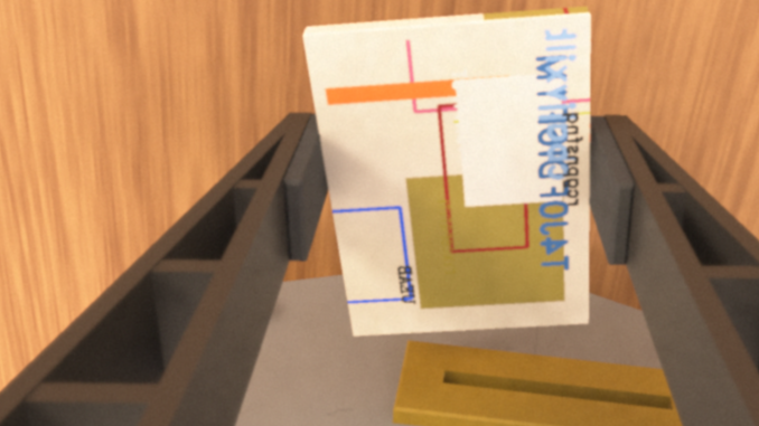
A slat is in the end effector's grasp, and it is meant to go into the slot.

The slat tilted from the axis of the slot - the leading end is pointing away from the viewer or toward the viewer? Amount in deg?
4° away
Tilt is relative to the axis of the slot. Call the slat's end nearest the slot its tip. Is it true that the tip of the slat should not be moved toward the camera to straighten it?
No
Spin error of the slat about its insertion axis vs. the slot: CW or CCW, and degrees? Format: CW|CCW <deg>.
CCW 5
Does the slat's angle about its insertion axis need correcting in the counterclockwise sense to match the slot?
No.
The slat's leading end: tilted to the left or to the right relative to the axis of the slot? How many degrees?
7° right
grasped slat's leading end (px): (470, 324)
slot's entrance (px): (556, 389)
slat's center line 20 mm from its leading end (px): (461, 214)
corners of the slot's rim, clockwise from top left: (444, 370), (670, 396), (672, 409), (442, 382)
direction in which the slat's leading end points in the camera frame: [0.08, 0.86, 0.50]
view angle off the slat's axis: 49°
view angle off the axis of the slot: 49°
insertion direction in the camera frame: [-0.05, 0.88, 0.46]
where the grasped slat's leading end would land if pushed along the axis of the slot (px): (464, 381)
